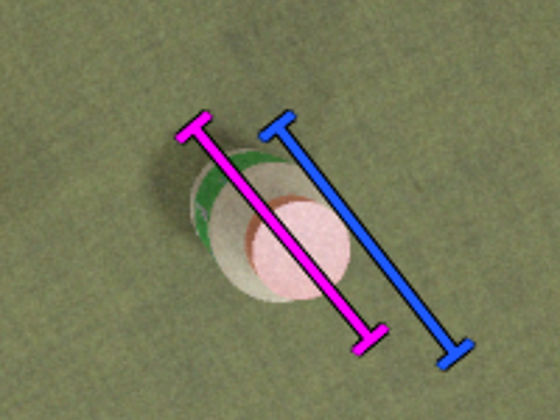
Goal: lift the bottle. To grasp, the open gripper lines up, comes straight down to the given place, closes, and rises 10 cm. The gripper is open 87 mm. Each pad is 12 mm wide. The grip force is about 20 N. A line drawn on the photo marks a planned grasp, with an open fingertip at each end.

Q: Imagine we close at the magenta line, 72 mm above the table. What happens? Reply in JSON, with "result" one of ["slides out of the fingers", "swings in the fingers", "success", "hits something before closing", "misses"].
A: {"result": "success"}
